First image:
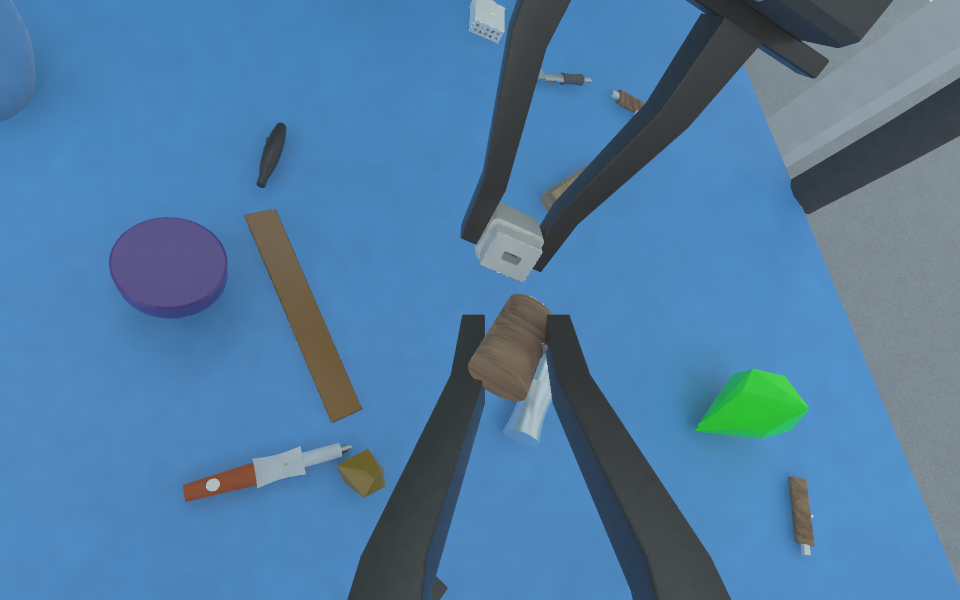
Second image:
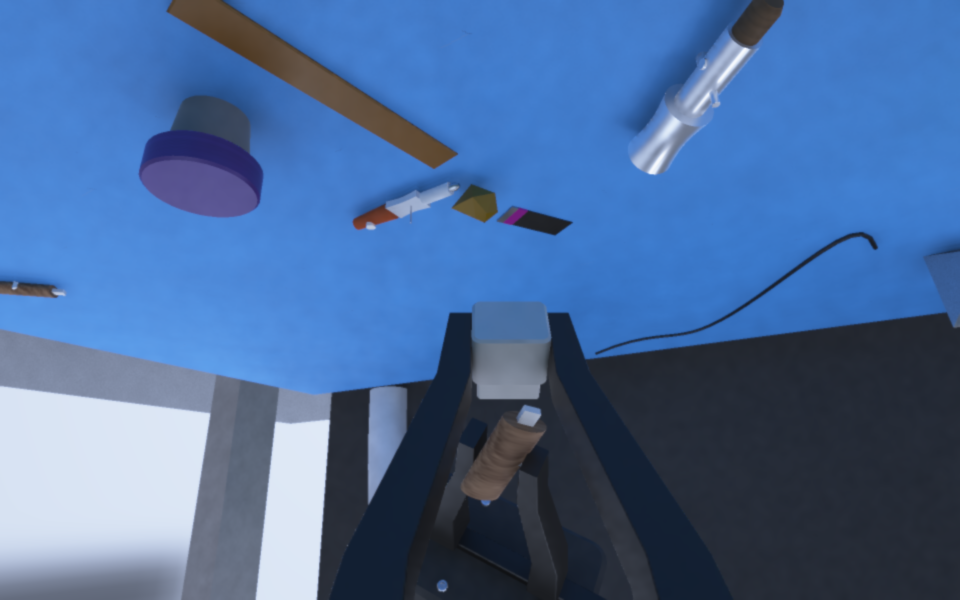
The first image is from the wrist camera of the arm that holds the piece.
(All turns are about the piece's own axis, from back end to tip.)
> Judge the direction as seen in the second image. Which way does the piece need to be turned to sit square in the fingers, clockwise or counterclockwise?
Clockwise

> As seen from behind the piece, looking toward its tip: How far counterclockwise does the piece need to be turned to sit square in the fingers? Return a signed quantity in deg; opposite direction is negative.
28

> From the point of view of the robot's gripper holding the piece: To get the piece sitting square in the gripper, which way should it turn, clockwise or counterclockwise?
Counterclockwise

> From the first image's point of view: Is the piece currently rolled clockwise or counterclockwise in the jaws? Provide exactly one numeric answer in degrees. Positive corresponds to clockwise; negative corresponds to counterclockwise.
28
